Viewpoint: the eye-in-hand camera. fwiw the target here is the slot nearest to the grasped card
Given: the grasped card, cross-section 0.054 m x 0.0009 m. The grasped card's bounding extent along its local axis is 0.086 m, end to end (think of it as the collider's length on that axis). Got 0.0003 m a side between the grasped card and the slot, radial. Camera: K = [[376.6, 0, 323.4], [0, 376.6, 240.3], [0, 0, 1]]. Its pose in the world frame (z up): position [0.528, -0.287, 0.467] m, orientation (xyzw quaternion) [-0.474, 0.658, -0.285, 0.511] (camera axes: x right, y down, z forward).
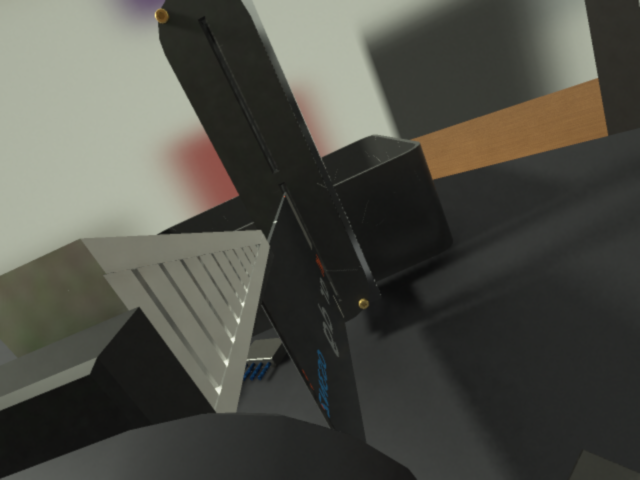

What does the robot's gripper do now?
Swing the grasped card's tail end 2° to the far side, pivoting on its tip. Shift the grasped card 1.2 mm left and 2.1 mm to the near side. Then push it straight in.
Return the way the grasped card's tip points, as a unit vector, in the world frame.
[1.00, 0.02, -0.03]
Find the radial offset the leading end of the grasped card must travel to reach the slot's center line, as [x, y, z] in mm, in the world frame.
[0.0, 0.2, 2.4]
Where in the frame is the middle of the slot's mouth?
(311, 245)
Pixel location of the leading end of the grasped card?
(314, 253)
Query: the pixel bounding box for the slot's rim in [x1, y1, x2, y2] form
[281, 186, 338, 299]
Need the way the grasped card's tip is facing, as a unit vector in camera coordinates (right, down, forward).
[-0.04, -0.30, 0.95]
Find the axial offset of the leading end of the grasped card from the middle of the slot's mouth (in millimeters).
2.9 mm
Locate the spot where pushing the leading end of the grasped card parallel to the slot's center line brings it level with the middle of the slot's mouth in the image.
(314, 250)
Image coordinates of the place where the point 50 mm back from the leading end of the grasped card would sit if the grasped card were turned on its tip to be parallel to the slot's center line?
(315, 319)
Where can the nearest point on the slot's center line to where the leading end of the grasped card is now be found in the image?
(311, 248)
